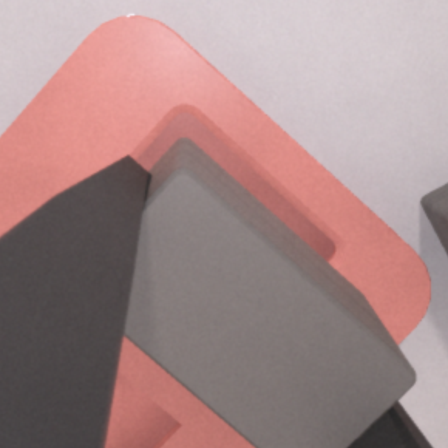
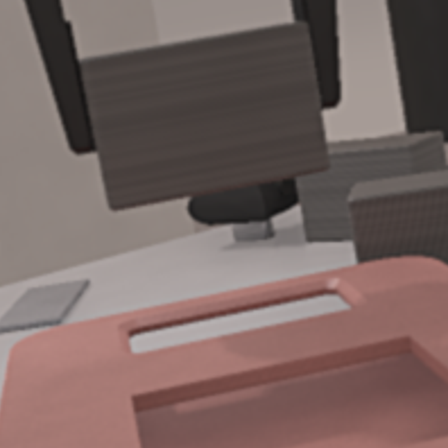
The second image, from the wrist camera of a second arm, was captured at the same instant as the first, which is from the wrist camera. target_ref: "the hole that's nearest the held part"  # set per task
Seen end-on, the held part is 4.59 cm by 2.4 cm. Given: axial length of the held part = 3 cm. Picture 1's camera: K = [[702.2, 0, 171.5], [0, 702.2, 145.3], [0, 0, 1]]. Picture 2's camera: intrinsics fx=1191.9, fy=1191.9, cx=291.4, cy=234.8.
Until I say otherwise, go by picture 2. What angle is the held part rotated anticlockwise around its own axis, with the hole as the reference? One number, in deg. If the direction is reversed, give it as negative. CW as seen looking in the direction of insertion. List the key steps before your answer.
Across its leading end, its midline runs from (110, 204) to (318, 164)
Matched to the hole, that would run from (110, 204) to (318, 164)
So it's rolled about 0°
Final answer: 0
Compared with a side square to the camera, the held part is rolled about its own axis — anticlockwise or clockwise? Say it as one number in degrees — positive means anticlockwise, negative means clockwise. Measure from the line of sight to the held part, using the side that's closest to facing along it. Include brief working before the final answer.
Across its leading end, its midline runs from (110, 204) to (318, 164)
Square to the camera, that would run from (110, 203) to (319, 166)
So it's rolled about 6° anticlockwise
Final answer: 6
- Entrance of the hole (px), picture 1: (224, 222)
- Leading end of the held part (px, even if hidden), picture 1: (232, 264)
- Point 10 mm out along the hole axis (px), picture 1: (227, 235)
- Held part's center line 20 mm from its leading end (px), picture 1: (240, 305)
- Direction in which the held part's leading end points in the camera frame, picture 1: [0.02, -0.16, 0.99]
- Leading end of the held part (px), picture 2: (215, 184)
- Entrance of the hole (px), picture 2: (239, 313)
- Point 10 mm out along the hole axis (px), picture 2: (230, 268)
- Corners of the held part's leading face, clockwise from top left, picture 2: (108, 197), (307, 159), (329, 170), (112, 212)
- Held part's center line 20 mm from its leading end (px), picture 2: (198, 90)
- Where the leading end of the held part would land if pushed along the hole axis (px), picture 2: (239, 313)
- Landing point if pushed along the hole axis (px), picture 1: (224, 222)
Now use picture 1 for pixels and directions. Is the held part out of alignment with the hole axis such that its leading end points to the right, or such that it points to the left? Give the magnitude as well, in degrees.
0°
